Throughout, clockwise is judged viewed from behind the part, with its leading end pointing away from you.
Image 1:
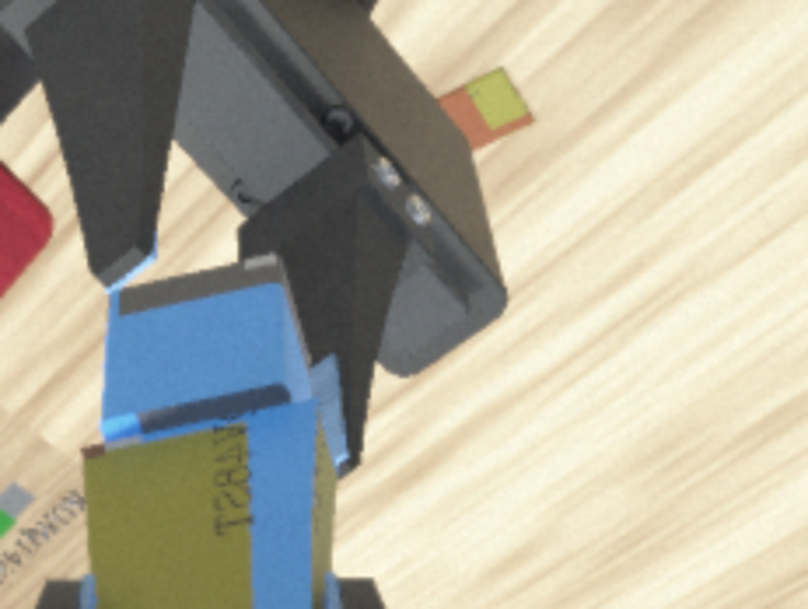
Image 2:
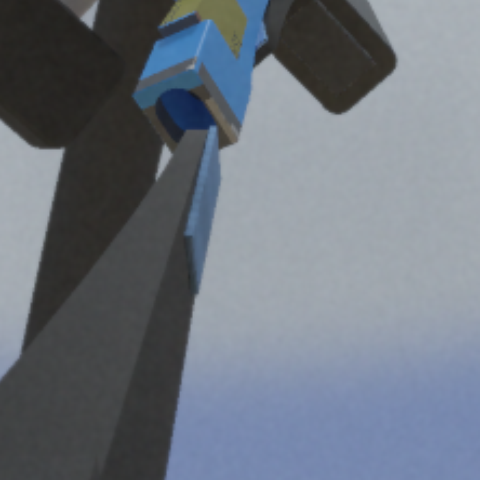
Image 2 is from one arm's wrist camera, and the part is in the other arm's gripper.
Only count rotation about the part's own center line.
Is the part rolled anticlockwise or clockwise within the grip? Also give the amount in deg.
Anticlockwise, 14°
